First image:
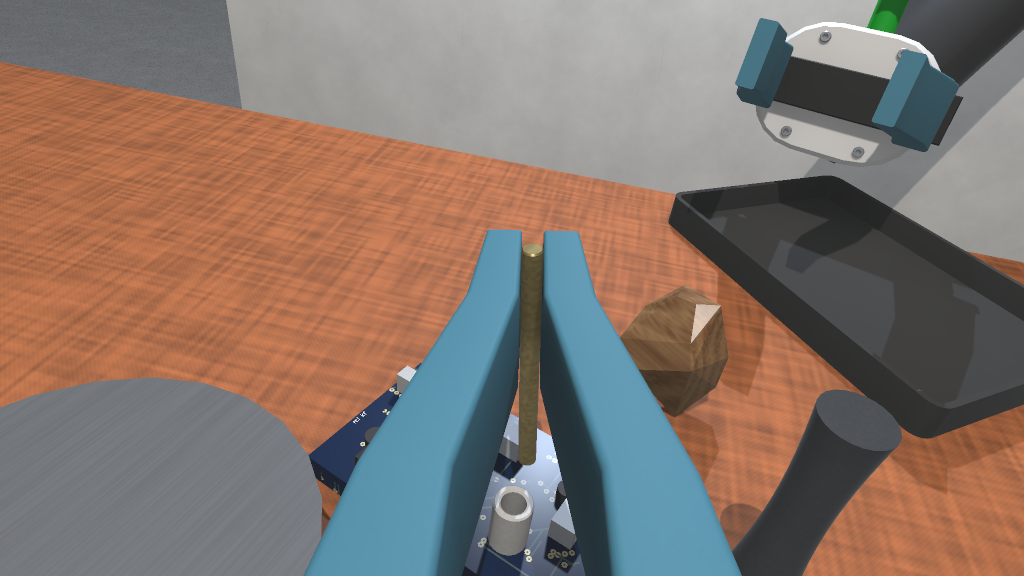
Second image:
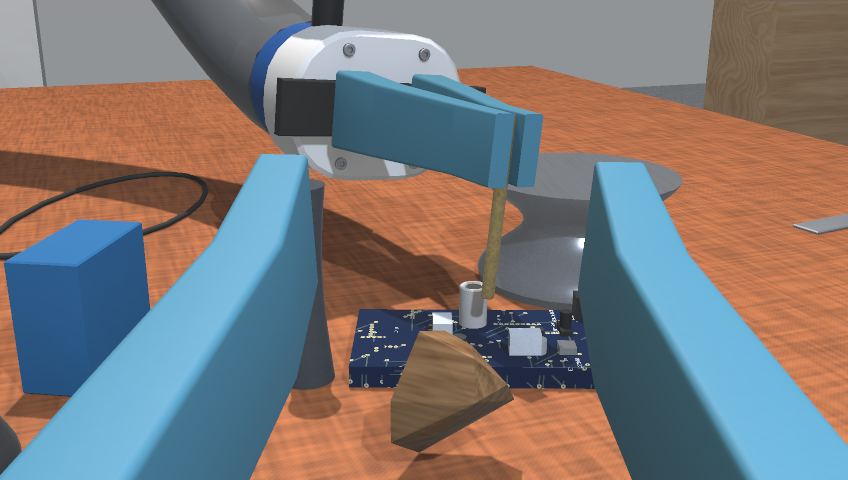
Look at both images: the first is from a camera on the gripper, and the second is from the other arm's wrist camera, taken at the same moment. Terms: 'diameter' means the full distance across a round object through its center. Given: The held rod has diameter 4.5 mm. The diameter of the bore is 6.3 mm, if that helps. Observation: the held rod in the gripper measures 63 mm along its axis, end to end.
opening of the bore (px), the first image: [514, 502]
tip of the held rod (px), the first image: [527, 459]
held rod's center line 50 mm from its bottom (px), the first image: [531, 300]
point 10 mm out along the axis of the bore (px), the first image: [518, 475]
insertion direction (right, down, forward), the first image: [-0.11, 0.81, 0.58]
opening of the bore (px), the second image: [473, 285]
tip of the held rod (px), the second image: [487, 297]
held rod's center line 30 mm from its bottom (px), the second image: [497, 211]
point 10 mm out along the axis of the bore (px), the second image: [474, 258]
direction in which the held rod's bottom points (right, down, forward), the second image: [-0.09, 0.96, 0.26]
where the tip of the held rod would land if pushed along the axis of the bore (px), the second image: [487, 298]
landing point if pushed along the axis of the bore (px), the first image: [526, 460]

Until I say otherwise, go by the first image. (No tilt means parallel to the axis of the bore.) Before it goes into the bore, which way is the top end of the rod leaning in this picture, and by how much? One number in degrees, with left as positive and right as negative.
6°

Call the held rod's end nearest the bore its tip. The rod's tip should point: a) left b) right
a

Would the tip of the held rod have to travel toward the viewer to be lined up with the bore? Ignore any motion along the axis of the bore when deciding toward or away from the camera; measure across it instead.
yes

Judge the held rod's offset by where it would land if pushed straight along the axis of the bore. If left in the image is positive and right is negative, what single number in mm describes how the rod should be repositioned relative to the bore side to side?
+1.3 mm

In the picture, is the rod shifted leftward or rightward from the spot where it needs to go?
It's shifted rightward.
